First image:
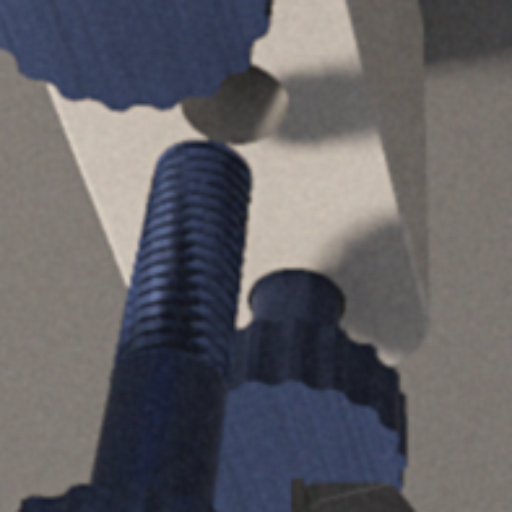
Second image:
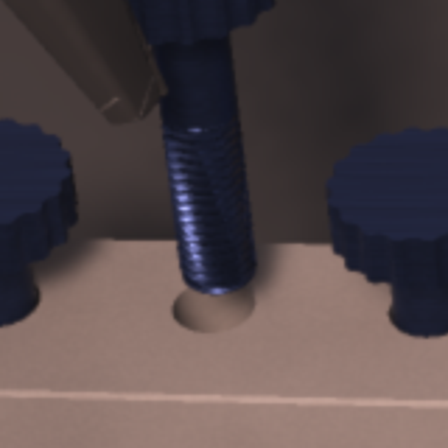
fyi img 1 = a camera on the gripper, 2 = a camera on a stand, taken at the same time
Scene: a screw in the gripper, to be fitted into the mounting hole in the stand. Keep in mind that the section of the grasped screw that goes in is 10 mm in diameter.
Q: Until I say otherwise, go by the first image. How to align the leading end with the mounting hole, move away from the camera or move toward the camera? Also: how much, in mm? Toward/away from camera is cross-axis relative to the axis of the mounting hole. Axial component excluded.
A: toward, 2.8 mm
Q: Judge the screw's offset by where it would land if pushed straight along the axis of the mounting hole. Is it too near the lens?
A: No
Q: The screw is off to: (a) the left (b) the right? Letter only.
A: a
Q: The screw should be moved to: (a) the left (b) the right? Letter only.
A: b
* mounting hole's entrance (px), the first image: (233, 103)
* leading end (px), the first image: (203, 174)
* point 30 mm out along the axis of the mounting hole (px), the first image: (200, 333)
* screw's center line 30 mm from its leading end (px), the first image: (162, 429)
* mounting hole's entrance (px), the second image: (213, 306)
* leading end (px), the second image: (219, 272)
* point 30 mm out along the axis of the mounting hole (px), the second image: (190, 121)
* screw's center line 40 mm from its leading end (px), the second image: (187, 15)
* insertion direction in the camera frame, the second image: [0.01, 0.81, 0.58]
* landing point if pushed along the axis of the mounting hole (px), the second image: (225, 319)
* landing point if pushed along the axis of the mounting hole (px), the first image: (212, 122)
